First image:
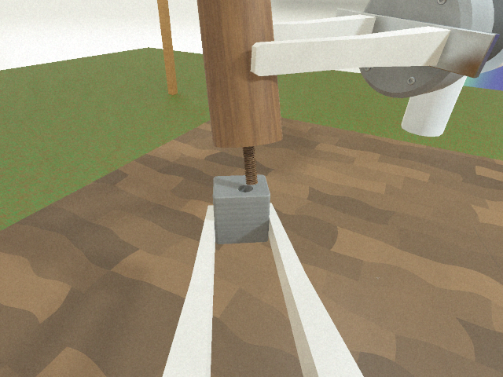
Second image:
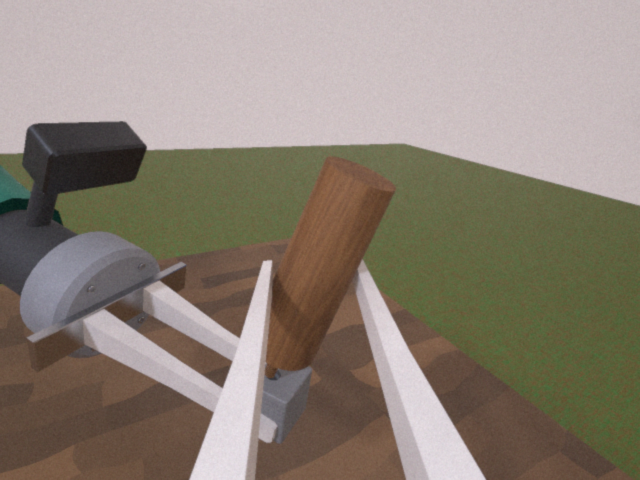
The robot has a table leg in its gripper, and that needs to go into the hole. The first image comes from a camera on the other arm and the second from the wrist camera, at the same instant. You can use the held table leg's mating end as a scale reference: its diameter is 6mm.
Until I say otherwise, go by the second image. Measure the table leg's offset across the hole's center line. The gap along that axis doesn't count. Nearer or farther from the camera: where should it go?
farther
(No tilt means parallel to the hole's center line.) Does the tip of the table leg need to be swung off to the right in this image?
Yes.
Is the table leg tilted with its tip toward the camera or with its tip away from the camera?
It's tilted 1.6° with its tip away from the camera.
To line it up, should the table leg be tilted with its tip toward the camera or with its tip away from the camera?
Tilt it 1.6° with its tip toward the camera.
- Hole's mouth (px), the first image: (245, 188)
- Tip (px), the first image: (251, 183)
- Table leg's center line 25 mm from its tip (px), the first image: (246, 132)
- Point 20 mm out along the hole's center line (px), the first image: (245, 150)
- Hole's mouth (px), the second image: (273, 374)
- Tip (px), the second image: (269, 373)
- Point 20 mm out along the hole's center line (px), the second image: (277, 343)
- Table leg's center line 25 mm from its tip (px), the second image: (286, 336)
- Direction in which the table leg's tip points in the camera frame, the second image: [-0.37, 0.84, 0.41]
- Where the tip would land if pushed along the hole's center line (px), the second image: (268, 378)
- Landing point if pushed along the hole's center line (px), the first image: (251, 188)
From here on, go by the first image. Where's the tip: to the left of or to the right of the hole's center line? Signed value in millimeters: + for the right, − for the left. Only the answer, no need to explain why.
3.3
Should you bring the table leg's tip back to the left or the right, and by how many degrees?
The left, 6.0°
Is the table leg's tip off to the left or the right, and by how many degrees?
The right, 6.0°
